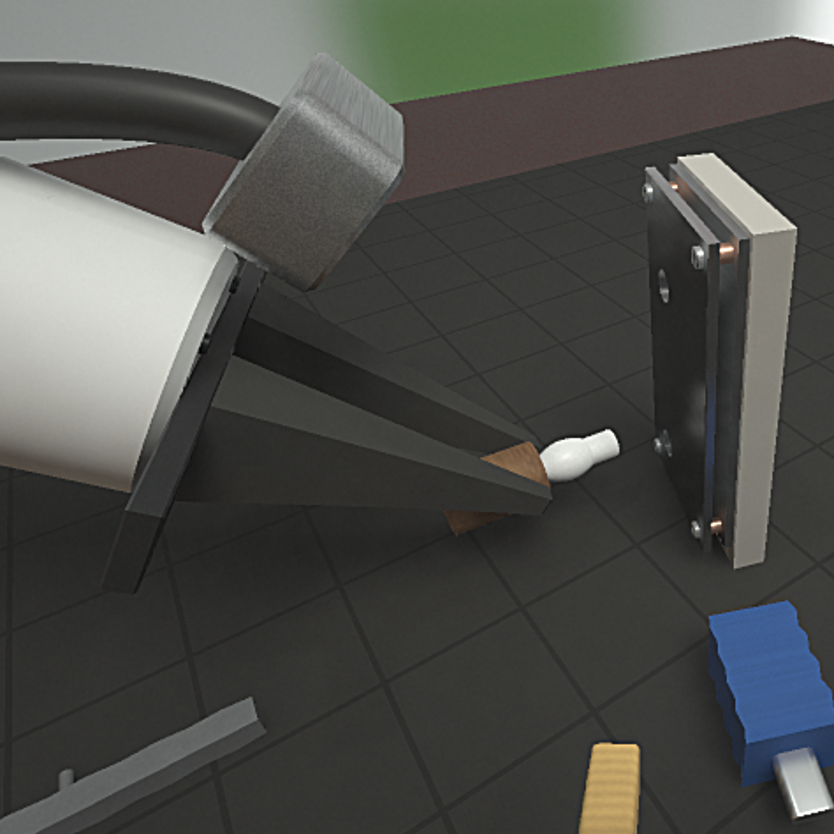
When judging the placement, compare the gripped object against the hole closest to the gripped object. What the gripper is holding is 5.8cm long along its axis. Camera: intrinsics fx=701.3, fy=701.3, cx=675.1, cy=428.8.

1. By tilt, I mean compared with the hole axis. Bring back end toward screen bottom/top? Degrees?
Toward screen top, 9°
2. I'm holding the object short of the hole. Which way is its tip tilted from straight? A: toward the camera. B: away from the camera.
B
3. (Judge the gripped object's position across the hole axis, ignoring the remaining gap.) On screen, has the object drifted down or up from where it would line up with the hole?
Up
